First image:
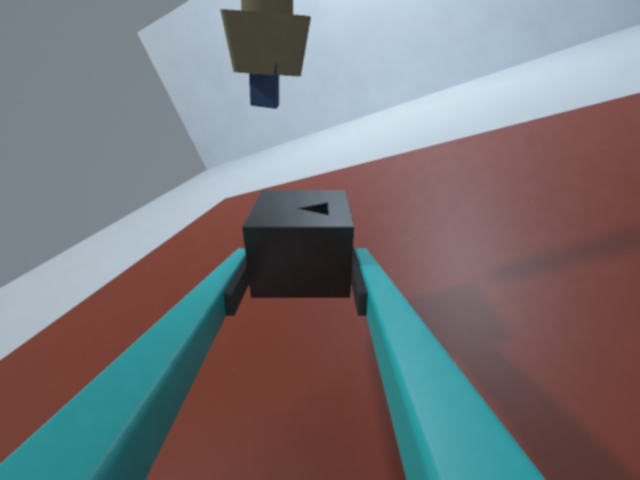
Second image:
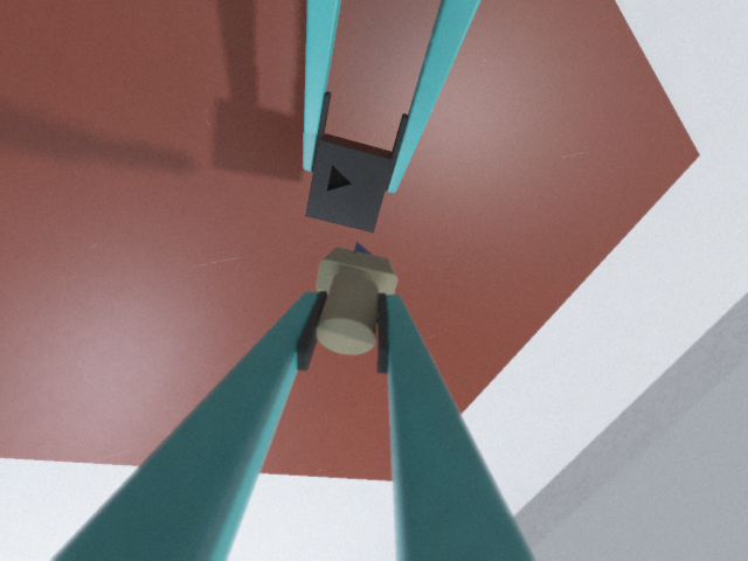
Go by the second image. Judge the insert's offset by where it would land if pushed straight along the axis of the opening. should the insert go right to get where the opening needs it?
no

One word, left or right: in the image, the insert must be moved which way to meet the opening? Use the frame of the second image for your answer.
left

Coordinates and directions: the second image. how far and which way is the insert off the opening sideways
14.5 mm right

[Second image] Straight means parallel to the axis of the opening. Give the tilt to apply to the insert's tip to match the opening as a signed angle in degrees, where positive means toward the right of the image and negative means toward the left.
-3°

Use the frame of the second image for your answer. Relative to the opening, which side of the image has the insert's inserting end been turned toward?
Right

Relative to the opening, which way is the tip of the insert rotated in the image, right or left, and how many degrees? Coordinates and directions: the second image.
Right, 3 degrees

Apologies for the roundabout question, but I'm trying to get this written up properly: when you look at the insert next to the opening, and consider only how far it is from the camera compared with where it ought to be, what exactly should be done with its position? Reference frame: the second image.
Move it closer to the camera
